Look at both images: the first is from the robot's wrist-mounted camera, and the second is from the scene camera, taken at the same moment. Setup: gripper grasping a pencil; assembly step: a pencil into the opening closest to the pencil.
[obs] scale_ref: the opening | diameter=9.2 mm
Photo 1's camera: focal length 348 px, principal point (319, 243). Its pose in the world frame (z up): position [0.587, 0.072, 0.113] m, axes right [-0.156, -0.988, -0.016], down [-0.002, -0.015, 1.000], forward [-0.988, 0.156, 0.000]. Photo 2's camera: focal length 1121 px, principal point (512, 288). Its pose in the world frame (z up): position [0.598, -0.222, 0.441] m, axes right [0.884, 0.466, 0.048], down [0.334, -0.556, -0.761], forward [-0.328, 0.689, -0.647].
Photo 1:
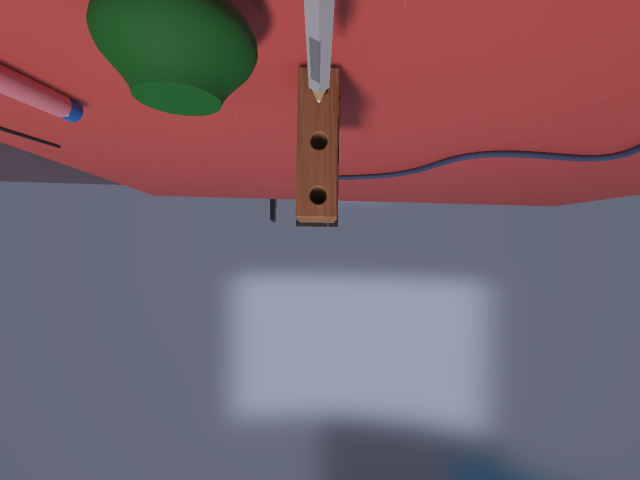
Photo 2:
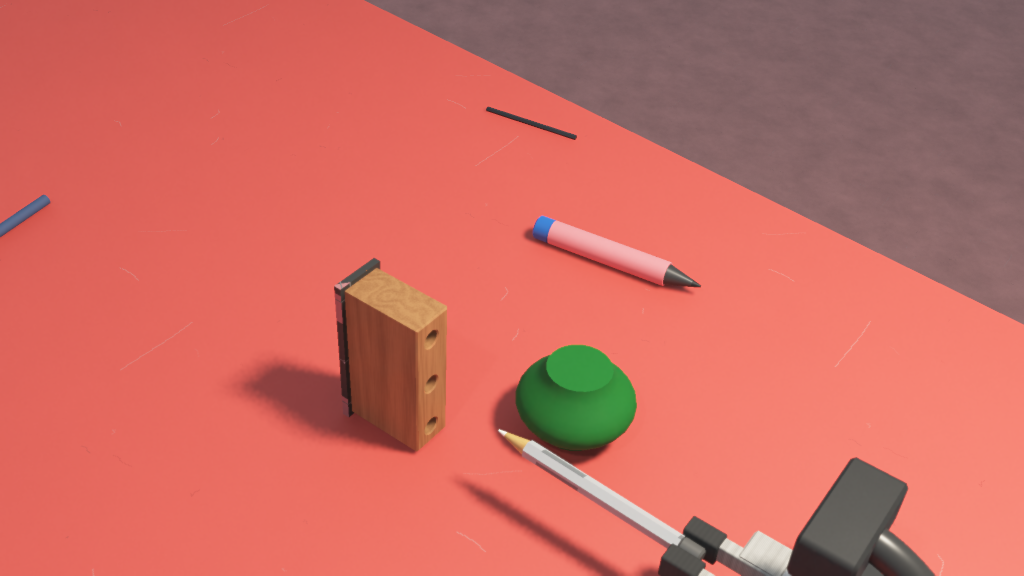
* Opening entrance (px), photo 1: (319, 140)
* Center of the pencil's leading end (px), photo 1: (319, 101)
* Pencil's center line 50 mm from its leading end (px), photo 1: (319, 20)
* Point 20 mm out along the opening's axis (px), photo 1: (319, 128)
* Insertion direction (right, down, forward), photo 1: [0.00, 0.00, 1.00]
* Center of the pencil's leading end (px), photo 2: (498, 430)
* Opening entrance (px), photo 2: (431, 384)
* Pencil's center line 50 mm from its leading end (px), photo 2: (587, 486)
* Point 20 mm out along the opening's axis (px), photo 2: (464, 403)
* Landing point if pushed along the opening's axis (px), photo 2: (431, 390)
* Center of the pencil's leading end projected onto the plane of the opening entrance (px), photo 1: (319, 133)

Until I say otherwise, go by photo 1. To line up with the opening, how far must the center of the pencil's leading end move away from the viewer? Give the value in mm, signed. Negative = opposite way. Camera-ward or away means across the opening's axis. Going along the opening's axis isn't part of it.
-4.2

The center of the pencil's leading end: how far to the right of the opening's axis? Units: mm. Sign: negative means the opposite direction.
+0.1

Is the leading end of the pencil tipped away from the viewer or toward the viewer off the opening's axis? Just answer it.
Toward

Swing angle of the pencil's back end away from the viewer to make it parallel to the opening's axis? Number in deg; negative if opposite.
-2

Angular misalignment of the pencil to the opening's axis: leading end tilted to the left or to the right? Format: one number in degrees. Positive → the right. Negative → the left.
0
